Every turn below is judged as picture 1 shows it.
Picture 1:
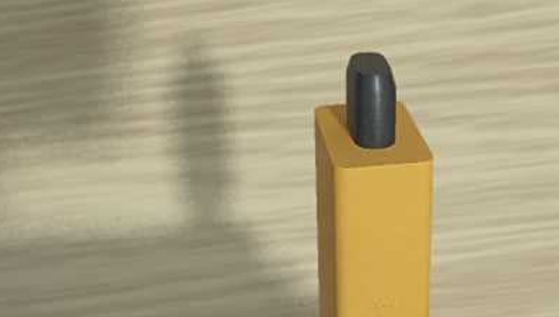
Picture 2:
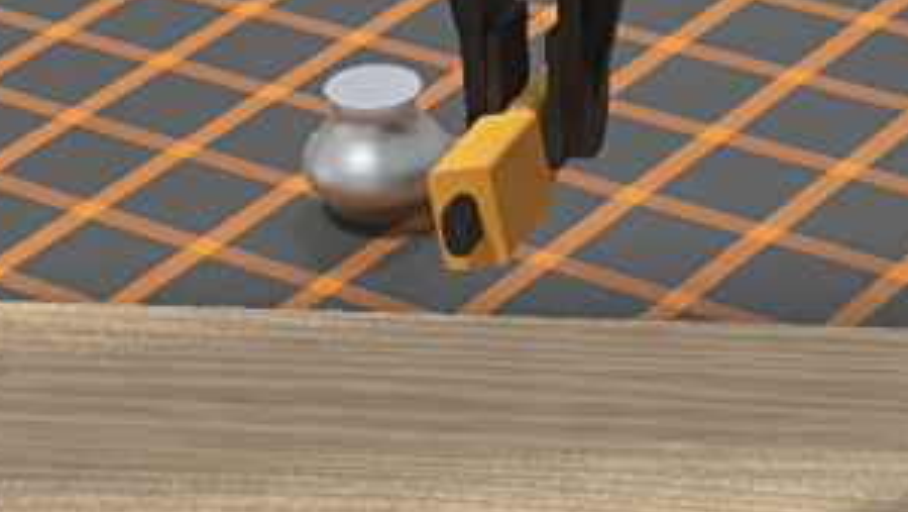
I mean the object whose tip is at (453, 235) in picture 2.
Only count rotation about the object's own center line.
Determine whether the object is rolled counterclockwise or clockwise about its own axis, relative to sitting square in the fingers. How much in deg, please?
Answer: 10.8° counterclockwise

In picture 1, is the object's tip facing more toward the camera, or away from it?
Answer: toward

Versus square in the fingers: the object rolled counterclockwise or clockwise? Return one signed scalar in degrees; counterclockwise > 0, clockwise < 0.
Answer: 10.8
